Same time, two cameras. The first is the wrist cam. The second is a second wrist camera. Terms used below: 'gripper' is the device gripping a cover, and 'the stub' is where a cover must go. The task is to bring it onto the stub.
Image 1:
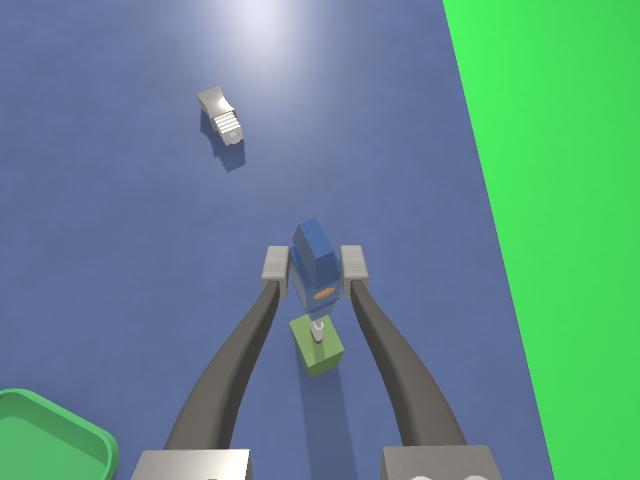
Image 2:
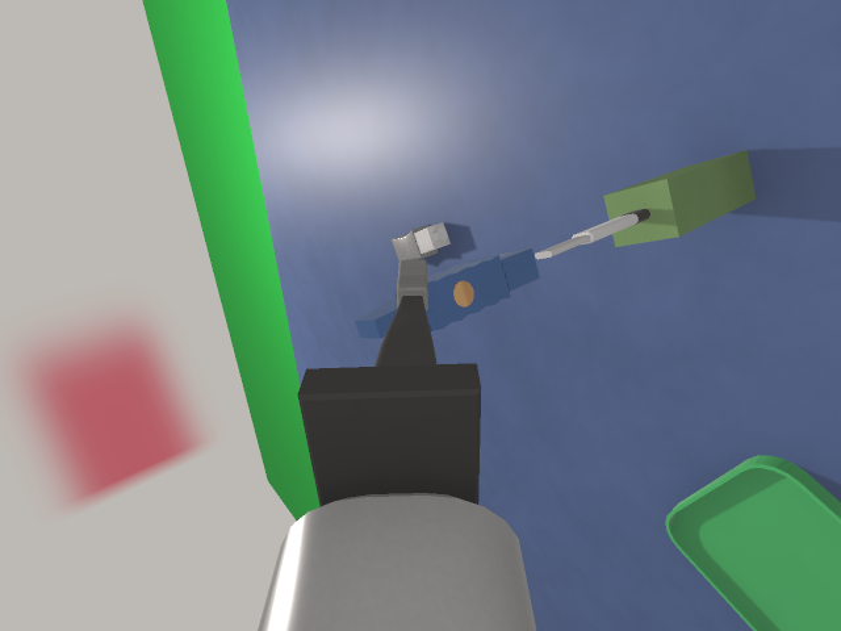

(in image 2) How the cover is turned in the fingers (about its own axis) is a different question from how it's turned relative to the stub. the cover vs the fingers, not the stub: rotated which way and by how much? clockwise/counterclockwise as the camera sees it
counterclockwise, 24°

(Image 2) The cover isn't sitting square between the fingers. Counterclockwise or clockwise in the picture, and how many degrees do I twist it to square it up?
Clockwise, 24°

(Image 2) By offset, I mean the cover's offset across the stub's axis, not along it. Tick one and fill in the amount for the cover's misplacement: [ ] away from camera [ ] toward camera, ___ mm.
Away from camera, 1 mm
